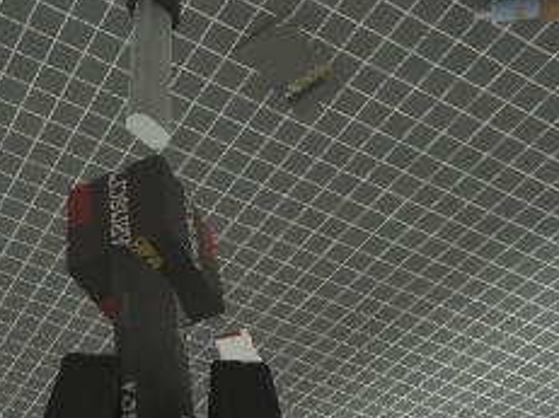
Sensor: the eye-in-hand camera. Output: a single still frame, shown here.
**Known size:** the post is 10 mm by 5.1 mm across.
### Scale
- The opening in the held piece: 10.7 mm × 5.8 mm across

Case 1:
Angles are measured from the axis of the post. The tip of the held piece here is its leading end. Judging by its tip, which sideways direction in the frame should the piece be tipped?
Right
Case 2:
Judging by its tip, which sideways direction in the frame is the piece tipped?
Left
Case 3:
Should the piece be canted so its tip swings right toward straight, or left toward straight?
Right
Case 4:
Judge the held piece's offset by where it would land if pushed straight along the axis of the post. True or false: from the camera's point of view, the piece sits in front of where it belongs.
True
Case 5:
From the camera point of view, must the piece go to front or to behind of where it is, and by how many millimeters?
To behind, 6.7 mm
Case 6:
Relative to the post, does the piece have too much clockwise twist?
Yes.
